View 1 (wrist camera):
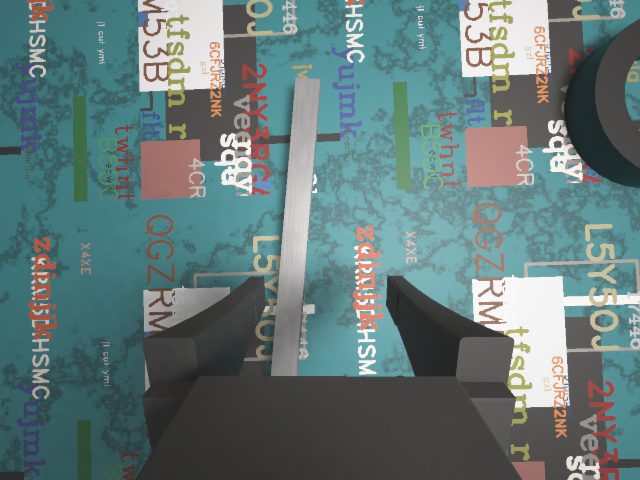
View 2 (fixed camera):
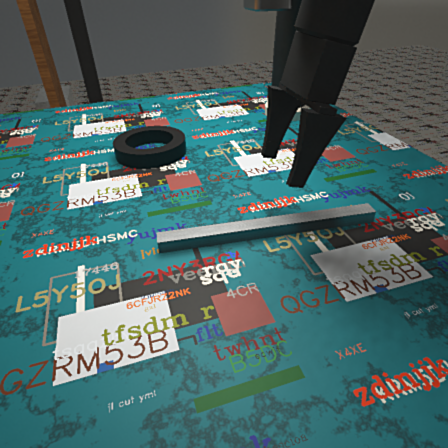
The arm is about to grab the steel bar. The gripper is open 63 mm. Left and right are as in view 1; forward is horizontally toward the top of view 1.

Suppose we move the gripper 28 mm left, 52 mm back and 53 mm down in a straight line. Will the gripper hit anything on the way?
No.
